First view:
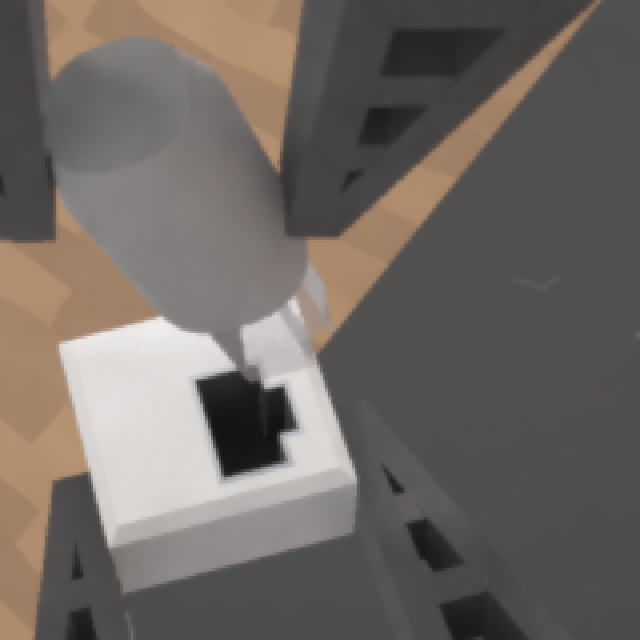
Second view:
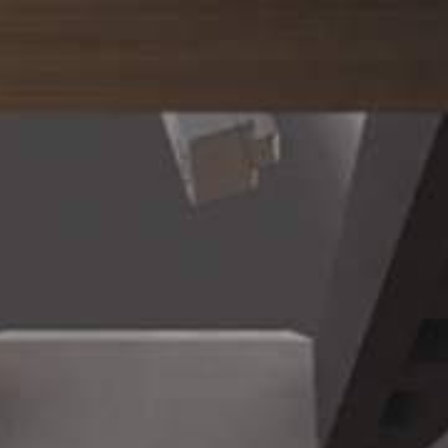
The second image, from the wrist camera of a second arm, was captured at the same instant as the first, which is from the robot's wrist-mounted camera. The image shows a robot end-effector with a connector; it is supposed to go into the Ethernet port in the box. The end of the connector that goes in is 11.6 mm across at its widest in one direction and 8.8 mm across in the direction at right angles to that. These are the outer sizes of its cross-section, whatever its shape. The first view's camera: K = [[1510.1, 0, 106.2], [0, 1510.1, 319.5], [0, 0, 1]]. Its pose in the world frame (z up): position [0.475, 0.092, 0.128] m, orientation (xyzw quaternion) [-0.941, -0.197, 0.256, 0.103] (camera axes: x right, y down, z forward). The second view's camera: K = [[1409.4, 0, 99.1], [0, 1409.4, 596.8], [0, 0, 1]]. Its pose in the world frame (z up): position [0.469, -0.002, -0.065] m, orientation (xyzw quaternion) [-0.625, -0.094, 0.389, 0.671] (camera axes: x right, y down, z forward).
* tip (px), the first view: (273, 321)
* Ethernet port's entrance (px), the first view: (240, 420)
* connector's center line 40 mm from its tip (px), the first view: (126, 121)
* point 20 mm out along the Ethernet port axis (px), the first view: (233, 337)
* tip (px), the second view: (222, 166)
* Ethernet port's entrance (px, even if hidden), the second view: (183, 371)
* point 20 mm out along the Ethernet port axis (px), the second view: (179, 179)
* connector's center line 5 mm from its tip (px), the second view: (207, 122)
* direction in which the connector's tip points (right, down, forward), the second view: [0.27, 0.93, -0.26]
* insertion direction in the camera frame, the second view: [0.00, 0.96, -0.27]
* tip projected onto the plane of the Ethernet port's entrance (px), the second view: (228, 371)
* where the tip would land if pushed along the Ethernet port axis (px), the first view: (276, 411)
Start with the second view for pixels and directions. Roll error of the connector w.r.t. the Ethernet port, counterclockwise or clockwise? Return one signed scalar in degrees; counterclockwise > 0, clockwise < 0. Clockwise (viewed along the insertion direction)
-7.6
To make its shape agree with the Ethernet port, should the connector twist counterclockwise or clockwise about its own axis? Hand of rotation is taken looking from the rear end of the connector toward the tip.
counterclockwise
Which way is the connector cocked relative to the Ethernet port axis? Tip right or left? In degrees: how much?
right, 15.6°
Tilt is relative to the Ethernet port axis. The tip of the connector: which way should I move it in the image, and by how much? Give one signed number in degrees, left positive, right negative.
15.6°
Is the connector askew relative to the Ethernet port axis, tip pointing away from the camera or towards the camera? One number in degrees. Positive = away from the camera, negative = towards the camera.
1.6
